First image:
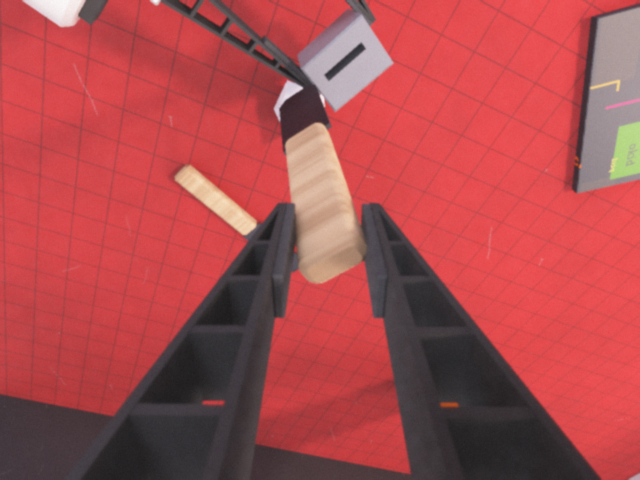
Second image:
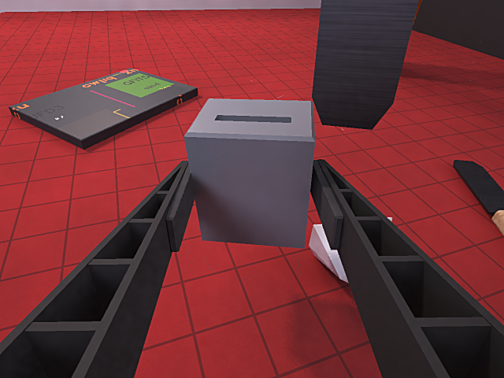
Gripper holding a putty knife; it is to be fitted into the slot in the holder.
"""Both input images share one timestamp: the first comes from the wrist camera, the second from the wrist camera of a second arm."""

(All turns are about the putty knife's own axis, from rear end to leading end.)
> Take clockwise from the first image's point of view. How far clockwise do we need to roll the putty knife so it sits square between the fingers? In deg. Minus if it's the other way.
31
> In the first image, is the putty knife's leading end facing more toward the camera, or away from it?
Away
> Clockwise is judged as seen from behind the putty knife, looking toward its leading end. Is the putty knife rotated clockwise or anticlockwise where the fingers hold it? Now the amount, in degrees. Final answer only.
31° anticlockwise
